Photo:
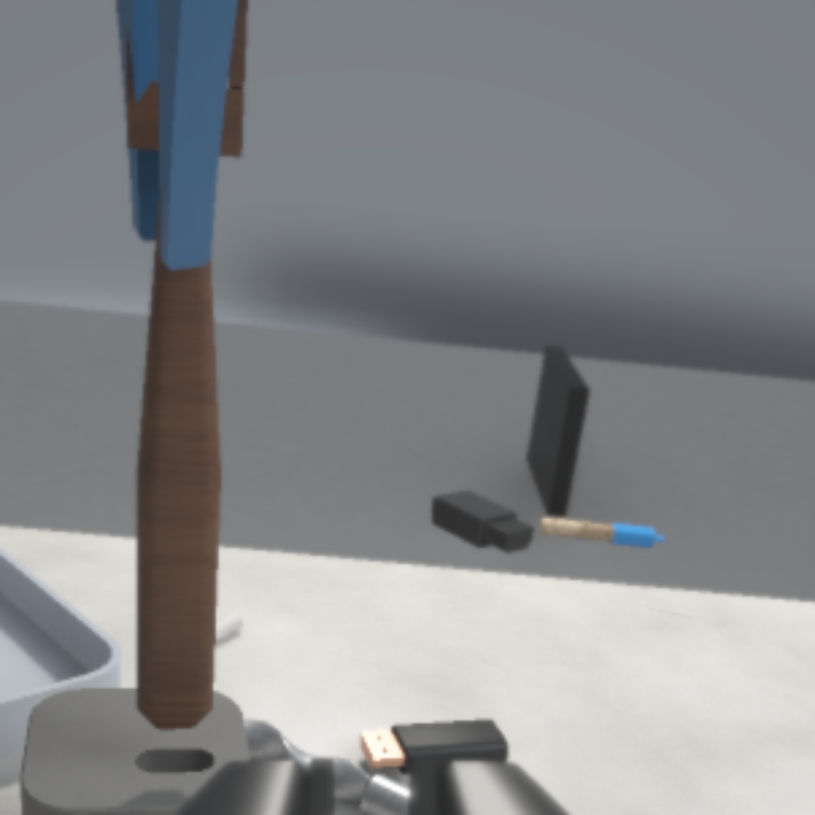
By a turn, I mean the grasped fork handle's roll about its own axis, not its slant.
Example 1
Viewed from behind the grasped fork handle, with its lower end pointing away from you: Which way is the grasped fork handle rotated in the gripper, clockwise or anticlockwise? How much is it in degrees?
clockwise, 20 deg
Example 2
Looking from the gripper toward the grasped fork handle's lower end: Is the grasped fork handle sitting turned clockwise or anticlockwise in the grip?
clockwise
